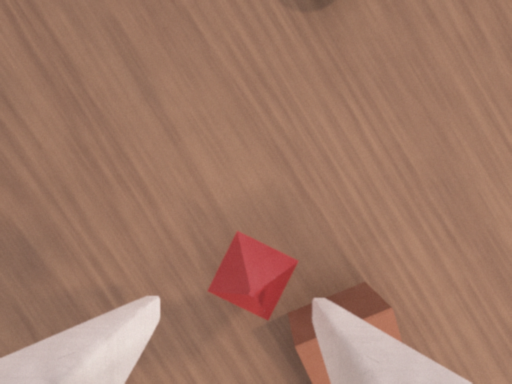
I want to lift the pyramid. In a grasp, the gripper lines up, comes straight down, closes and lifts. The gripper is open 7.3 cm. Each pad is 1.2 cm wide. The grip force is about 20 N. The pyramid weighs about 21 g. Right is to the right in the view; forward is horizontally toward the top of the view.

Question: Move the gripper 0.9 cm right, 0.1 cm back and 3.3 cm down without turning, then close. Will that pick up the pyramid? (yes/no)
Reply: no

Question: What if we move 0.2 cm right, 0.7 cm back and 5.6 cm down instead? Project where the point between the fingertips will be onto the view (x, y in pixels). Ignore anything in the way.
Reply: [245, 281]

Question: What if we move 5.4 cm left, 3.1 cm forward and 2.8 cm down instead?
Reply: [146, 233]

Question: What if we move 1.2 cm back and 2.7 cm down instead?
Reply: [239, 306]

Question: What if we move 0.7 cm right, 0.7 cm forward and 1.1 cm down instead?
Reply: [250, 286]

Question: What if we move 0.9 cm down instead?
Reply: [237, 300]

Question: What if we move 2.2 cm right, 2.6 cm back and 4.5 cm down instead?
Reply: [275, 316]
